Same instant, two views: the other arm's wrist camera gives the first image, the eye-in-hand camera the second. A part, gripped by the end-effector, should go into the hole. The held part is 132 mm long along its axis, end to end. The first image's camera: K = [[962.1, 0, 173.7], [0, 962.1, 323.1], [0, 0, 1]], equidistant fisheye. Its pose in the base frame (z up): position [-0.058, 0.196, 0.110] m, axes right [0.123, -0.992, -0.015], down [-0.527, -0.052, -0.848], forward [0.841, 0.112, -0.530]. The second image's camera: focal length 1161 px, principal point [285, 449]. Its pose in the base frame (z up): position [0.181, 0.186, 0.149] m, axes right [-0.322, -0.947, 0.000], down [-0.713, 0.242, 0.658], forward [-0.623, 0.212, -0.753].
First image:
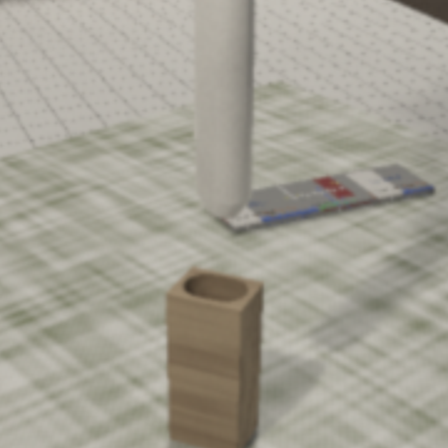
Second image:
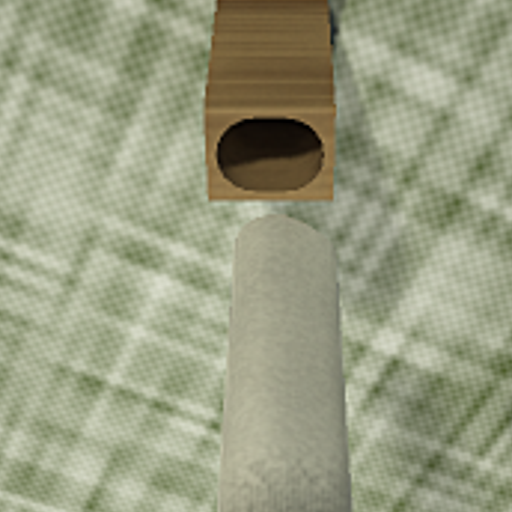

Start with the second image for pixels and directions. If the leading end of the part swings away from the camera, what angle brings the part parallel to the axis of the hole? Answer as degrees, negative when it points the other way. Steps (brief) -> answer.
If it were straight, the part would be seen about 31° from end-on
It's seen about 31° from end-on
Its rear end leans 31 - 31 = 0°
Answer: 0
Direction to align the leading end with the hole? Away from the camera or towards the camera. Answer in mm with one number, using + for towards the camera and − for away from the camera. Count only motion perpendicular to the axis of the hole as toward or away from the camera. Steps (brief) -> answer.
The second image: leading end at [285, 236], hole at [270, 155]
The first image: leading end at [223, 210], hole at [215, 287]
Let g be the gap along the axis, d the offset away from the second image's camera, and s the offset to the right in the second image
s ≈ 2.0 mm
In the second image it looks 9.3 mm out along the axis: 0.45 g + 0.89 d - 0.01 s = 9.3
In the first image it looks 15.1 mm out along the axis: 0.87 g - 0.45 d - 0.21 s = 15.1
Solving: g = 18.4 mm, d = 1.2 mm
Answer: +1.2
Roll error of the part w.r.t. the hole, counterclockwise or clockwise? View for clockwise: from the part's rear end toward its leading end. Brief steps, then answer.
Across its leading end, its midline runs from [257, 224] to [313, 248]
Matched to the hole, that would run from [254, 236] to [316, 236]
So it's rolled about 26° clockwise
Answer: clockwise
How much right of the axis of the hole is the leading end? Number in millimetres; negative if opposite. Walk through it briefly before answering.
Leading end at [285, 236], hole at [270, 155]
Gap along the axis ≈ 18.5 mm
Pushed straight in, it lands at [285, 163]
Its miss has a component of 15.7 px right
Scale that way ≈ 7.68 px/mm
Offset = 15.7 / 7.68 = 2.0 mm
Answer: +2.0
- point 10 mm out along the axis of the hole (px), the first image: [215, 244]
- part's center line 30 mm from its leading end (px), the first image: [224, 64]
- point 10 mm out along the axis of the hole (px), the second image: [269, 193]
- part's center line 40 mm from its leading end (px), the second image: [285, 460]
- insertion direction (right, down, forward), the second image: [0.00, -0.66, 0.75]
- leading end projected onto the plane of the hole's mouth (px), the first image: [222, 291]
